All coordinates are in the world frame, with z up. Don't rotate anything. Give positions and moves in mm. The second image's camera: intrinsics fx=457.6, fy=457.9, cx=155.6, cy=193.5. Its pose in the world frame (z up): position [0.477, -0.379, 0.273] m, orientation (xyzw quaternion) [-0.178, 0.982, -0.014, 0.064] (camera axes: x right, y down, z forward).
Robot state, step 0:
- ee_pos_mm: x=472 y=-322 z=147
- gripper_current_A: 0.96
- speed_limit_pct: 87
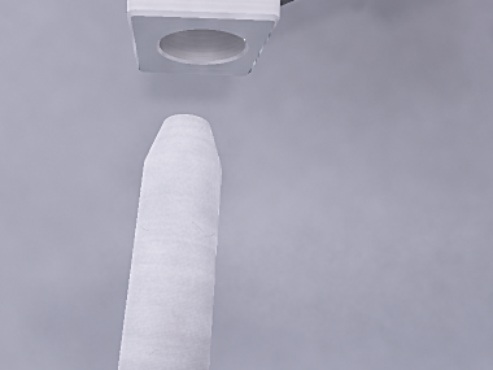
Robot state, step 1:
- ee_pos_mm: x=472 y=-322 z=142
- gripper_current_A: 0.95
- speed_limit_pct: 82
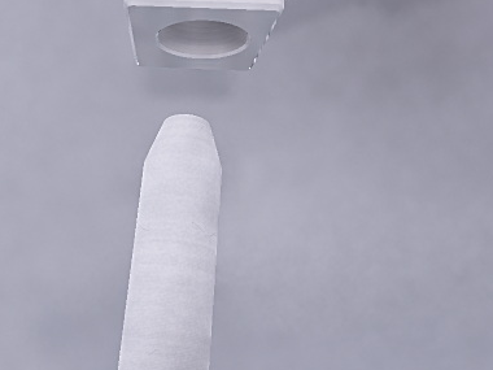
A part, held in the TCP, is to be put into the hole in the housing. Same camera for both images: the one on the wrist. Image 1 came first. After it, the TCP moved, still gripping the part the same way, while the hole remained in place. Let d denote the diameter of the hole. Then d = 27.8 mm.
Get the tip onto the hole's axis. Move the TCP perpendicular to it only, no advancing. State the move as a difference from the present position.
x=-4 y=-2 z=13
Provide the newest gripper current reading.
0.95 A
